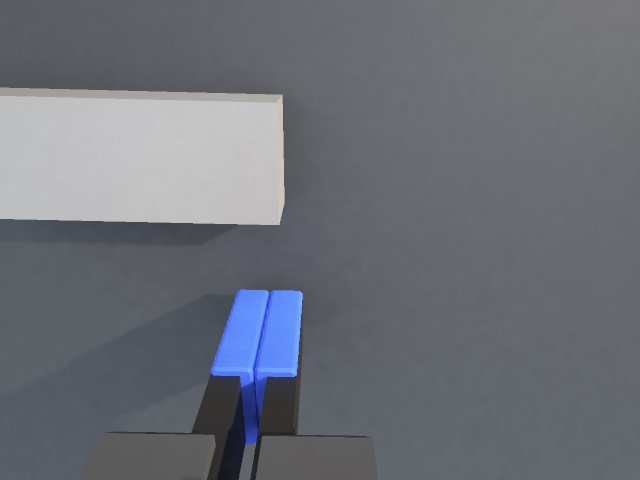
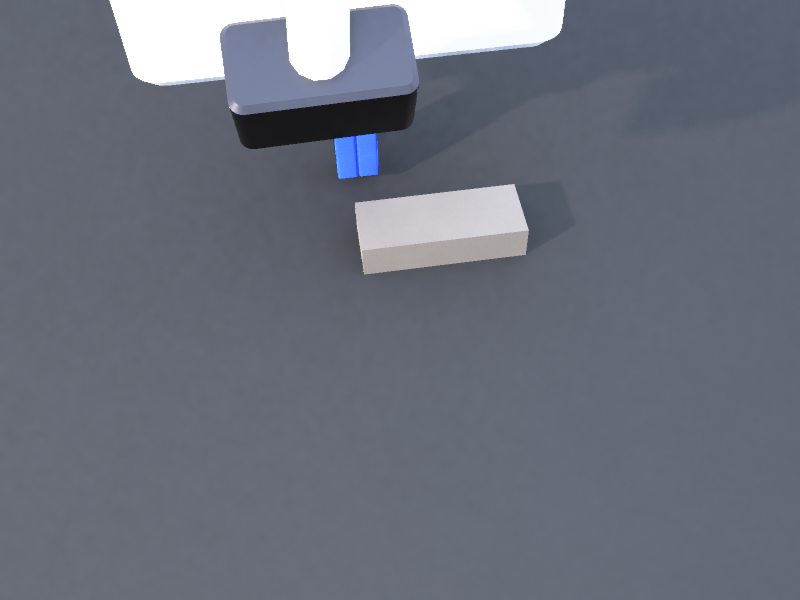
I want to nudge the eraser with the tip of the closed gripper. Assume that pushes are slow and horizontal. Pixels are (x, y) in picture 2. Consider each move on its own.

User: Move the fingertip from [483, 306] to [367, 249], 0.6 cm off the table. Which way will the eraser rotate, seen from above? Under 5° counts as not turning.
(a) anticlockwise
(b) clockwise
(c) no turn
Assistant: b

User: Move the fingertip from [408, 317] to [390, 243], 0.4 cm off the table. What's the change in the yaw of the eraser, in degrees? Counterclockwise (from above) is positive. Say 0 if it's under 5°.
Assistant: -31

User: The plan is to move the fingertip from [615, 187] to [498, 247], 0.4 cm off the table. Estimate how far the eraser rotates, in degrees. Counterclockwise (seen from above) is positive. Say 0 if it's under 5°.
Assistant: -8

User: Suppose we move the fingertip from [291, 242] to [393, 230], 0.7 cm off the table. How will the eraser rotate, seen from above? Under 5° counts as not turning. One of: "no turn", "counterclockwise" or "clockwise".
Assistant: no turn

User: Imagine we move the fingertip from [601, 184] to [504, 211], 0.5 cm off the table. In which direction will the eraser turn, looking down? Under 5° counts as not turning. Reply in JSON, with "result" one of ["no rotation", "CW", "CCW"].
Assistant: {"result": "no rotation"}

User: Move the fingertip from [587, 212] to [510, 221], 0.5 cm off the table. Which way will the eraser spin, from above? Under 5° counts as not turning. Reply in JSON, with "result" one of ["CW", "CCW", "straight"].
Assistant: {"result": "straight"}

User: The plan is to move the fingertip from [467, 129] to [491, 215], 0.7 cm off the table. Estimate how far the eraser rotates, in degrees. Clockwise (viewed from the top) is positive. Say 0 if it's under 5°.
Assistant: 29

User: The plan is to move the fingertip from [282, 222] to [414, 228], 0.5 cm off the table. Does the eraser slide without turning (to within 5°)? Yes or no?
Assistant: Yes

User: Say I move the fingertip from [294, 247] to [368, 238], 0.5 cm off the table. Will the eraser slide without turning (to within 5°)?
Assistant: Yes.

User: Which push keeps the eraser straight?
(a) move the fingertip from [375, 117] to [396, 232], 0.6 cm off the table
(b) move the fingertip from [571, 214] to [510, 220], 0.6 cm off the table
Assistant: (b)
